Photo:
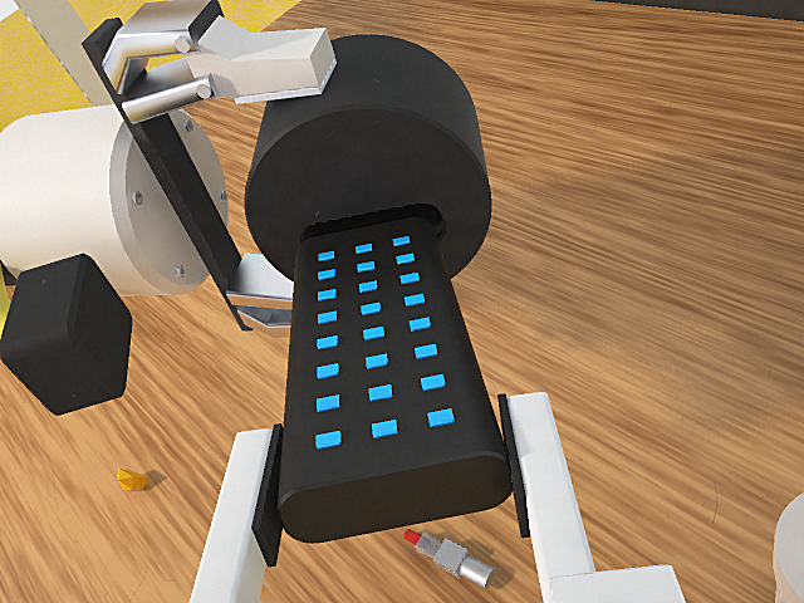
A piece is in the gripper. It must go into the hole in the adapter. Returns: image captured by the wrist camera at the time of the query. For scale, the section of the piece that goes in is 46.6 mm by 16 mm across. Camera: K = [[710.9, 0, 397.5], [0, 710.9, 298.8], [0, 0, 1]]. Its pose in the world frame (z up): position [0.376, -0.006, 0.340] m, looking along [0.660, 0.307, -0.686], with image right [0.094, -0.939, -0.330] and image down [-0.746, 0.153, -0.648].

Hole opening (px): [372, 235]
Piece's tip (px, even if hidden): [366, 248]
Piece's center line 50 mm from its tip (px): [376, 328]
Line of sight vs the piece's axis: 26.0°
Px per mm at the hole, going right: 3.0
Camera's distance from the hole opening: 23.8 cm
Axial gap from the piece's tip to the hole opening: 4 mm
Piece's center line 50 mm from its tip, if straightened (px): [362, 362]
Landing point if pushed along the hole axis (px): [366, 240]
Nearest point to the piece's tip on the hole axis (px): [372, 242]
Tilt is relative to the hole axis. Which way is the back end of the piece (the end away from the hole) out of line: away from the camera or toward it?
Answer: Toward it
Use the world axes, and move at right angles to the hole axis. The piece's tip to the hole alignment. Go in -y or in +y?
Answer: -y
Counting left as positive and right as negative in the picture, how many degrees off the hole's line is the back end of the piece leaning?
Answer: -3.9°
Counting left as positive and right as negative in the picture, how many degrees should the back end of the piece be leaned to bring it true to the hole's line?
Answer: 3.9°
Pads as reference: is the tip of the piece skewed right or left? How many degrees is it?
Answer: Left, 5.6°
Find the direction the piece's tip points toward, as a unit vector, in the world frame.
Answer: [0.93, 0.27, -0.24]
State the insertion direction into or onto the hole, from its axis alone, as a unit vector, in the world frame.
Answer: [0.99, 0.13, -0.04]
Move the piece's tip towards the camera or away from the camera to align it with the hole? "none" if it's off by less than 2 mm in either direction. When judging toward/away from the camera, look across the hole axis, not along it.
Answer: Towards
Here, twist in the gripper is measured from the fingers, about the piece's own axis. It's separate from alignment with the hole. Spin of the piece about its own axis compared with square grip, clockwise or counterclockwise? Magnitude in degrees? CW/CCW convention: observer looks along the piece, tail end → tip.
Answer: Counterclockwise, 0.1°
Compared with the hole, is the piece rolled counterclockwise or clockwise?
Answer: Clockwise
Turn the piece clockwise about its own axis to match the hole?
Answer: No
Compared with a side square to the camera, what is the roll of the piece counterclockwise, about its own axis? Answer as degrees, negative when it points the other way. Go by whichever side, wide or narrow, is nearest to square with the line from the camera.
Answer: 5.1
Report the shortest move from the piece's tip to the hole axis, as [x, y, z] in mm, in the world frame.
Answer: [0.4, -2.9, 1.6]
